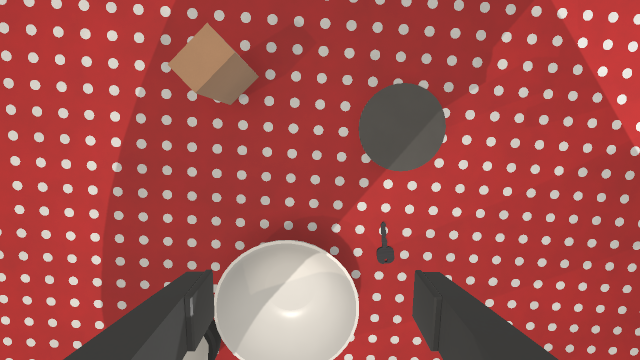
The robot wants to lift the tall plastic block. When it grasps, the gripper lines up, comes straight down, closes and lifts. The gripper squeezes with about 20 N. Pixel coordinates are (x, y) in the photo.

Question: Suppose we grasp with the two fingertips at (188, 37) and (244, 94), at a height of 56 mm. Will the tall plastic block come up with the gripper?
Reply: Yes
